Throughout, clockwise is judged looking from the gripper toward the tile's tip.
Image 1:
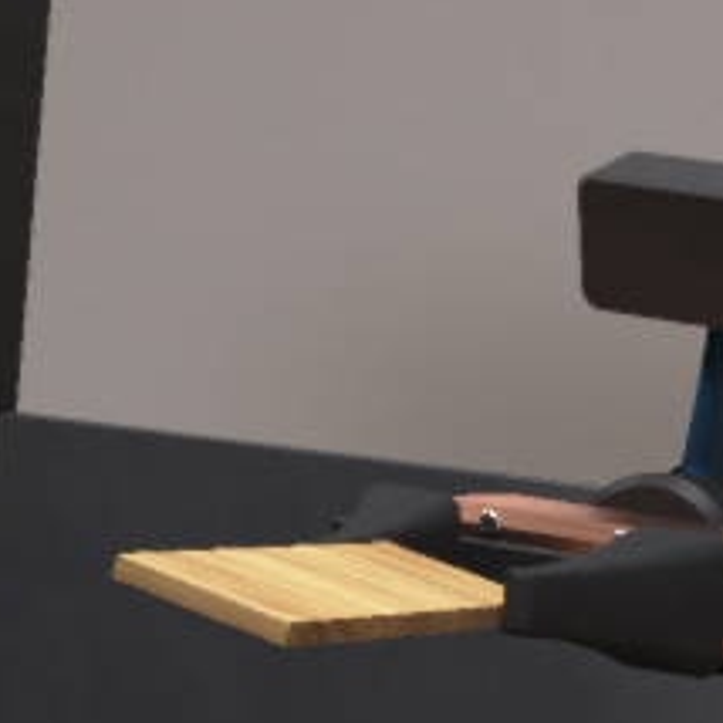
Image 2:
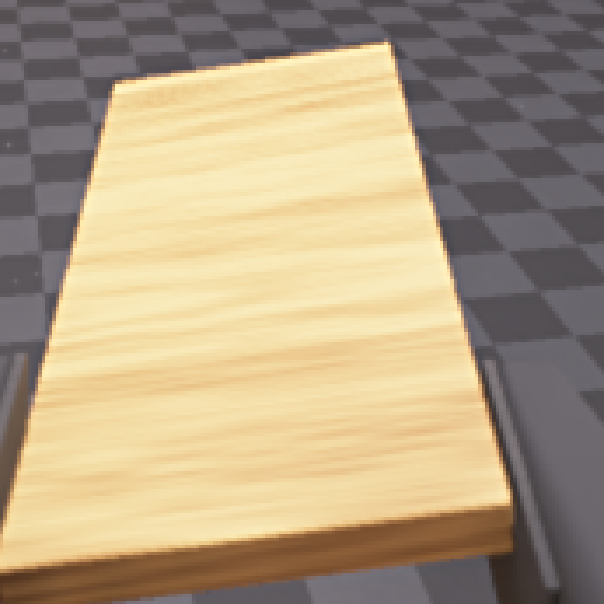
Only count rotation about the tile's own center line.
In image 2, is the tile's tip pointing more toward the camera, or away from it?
away

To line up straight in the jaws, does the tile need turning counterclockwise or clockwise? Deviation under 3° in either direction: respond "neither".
clockwise
